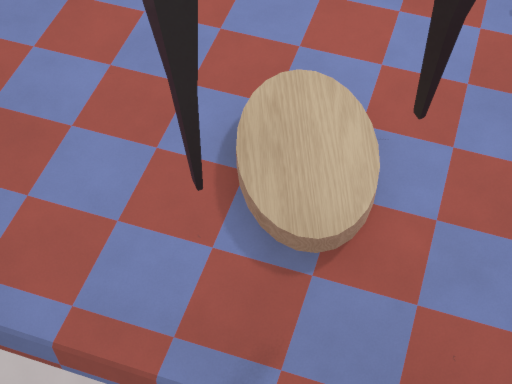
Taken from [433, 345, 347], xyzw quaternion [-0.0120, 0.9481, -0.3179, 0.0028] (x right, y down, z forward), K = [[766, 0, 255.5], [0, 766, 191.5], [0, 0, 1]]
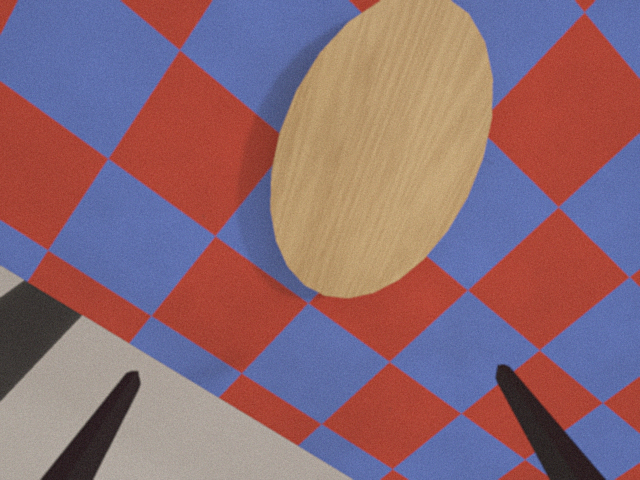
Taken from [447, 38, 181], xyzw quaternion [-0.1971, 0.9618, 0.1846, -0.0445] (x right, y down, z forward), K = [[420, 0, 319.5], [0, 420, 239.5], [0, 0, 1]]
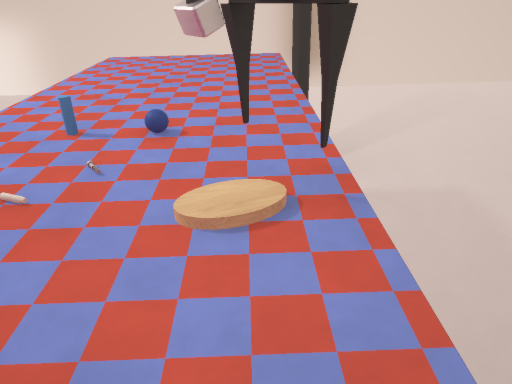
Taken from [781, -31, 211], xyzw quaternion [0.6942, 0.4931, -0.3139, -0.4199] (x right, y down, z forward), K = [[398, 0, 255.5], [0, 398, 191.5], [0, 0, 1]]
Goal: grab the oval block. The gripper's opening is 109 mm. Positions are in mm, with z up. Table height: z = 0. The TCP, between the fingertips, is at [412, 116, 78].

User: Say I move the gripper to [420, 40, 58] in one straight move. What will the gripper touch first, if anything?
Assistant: Nothing

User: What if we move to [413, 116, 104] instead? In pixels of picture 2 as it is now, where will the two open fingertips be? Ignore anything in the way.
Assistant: [93, 449] and [536, 441]

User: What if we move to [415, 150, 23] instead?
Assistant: [161, 349] and [402, 345]

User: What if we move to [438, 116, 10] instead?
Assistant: [141, 256] and [386, 252]

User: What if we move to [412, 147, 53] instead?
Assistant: [144, 393] and [428, 388]

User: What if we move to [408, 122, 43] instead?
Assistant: [182, 331] and [463, 326]

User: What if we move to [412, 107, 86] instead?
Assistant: [136, 372] and [526, 365]
